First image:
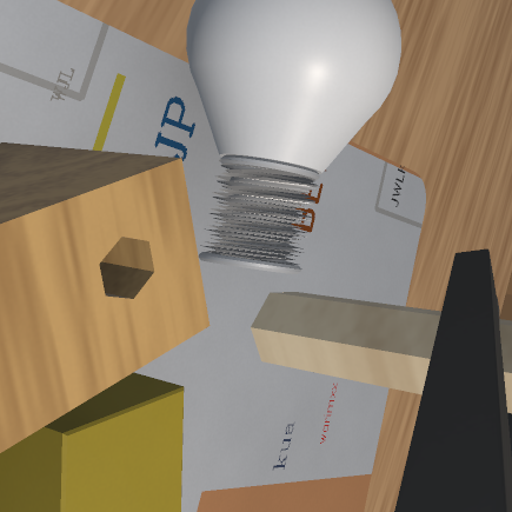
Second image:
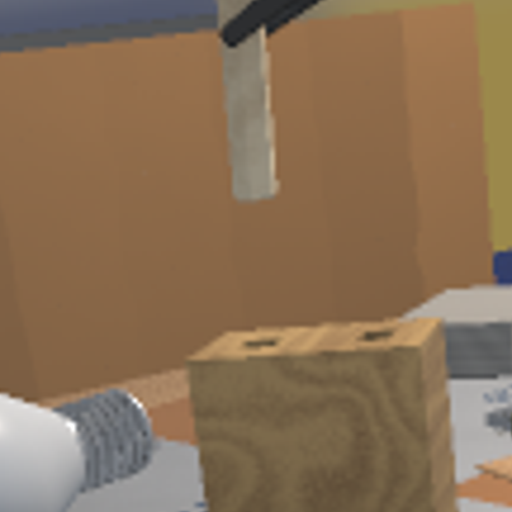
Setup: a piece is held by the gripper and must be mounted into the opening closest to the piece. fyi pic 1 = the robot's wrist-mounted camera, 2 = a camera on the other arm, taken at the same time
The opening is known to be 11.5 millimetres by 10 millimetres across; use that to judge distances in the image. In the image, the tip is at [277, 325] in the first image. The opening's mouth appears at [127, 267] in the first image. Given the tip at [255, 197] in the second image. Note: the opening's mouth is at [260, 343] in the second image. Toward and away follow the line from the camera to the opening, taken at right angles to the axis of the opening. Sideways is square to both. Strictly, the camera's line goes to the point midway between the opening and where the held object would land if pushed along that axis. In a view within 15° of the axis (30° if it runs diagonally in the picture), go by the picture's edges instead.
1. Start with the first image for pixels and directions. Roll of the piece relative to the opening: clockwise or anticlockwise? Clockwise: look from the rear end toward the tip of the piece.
Anticlockwise
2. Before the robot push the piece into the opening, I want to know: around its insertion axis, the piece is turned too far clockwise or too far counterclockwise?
Too far counterclockwise
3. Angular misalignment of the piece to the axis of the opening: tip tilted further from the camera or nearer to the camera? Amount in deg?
Further, 6°
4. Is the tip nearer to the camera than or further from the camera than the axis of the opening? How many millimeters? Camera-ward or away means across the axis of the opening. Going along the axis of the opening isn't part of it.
Nearer, 0.2 mm
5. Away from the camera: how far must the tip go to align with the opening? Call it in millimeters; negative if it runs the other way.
+0.2
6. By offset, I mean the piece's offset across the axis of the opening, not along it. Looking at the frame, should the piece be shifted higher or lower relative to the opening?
Higher
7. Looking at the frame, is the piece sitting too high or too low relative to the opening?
Too low
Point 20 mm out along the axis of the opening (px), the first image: [211, 283]
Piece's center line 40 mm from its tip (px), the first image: [504, 363]
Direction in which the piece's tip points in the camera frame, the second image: [0.09, 0.93, 0.37]
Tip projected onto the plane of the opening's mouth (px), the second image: [273, 340]
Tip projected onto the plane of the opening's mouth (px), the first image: [119, 291]
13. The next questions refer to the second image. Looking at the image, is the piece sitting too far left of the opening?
No
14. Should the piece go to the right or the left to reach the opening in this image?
The left
